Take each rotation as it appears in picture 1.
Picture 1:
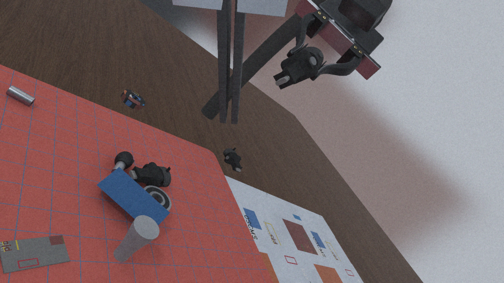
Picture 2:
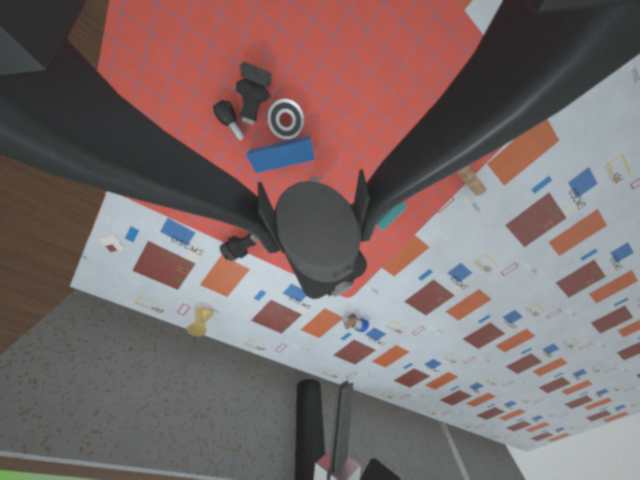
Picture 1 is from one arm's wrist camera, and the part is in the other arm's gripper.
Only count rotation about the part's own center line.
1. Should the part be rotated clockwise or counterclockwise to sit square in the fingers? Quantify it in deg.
21° counterclockwise

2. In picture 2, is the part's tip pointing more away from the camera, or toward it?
Away

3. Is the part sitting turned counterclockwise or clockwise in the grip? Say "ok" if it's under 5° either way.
Clockwise
